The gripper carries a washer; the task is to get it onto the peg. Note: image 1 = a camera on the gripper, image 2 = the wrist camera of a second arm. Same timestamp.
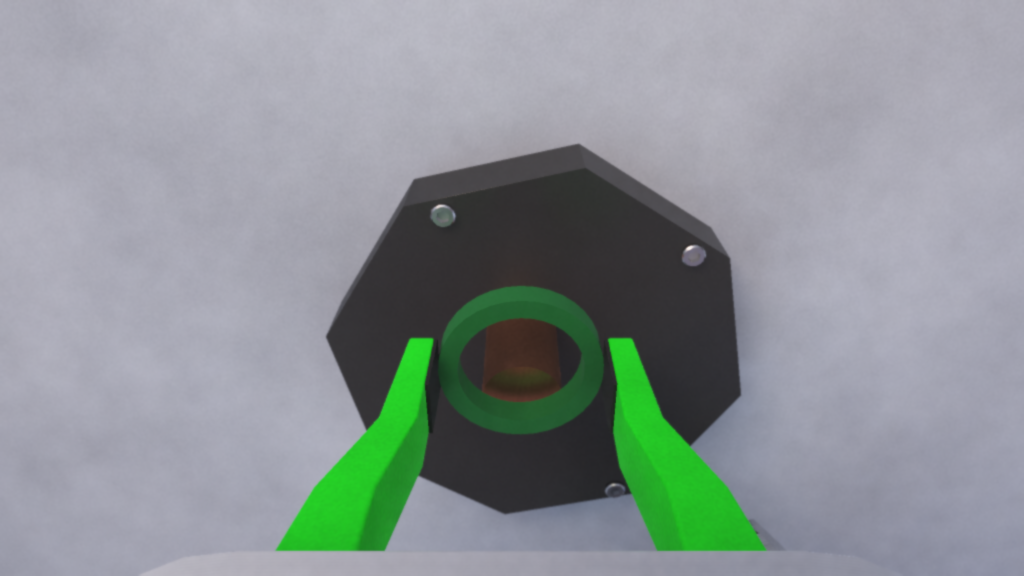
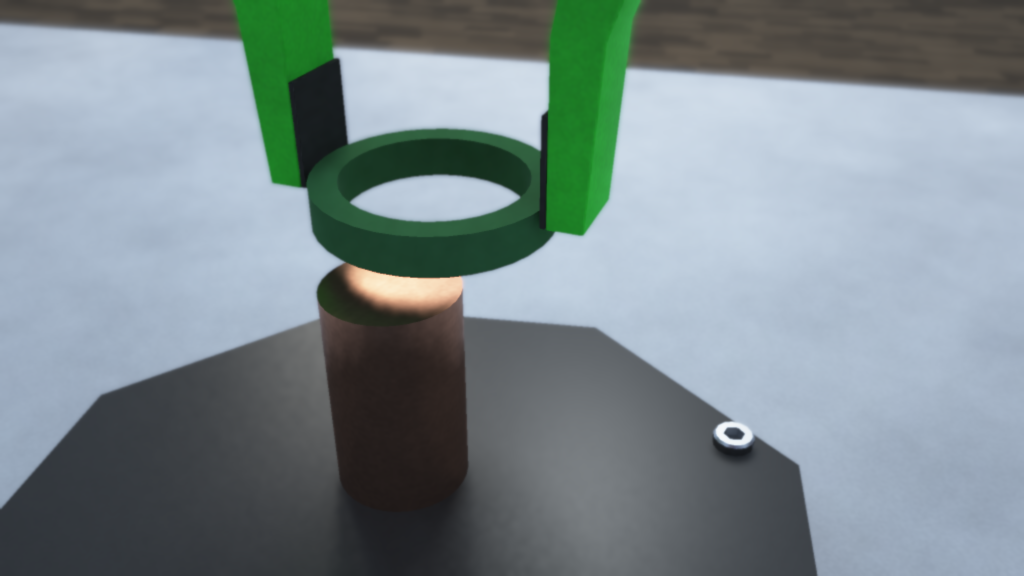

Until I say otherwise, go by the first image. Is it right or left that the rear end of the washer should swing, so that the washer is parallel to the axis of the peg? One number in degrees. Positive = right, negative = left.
-1
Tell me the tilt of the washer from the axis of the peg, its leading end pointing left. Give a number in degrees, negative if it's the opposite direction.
1
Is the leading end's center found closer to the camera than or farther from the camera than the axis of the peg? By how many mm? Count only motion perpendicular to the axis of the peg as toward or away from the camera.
16.9 mm closer
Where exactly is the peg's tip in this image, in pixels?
(522, 399)
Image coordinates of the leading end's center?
(520, 354)
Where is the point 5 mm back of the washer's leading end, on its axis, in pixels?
(521, 366)
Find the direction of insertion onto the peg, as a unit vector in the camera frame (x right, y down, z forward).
[-0.01, -0.48, 0.88]
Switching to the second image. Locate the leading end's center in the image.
(436, 215)
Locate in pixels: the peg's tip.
(390, 286)
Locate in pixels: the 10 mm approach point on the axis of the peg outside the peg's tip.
(385, 225)
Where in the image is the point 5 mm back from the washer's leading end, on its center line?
(435, 186)
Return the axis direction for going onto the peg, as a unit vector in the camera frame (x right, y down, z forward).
[0.00, 0.86, 0.51]
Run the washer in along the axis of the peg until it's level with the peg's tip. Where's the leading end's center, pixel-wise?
(437, 236)
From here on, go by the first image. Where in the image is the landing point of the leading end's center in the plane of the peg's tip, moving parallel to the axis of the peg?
(520, 345)
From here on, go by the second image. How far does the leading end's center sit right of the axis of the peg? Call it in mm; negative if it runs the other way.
7.6
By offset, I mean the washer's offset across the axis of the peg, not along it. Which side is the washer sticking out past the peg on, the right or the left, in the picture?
right
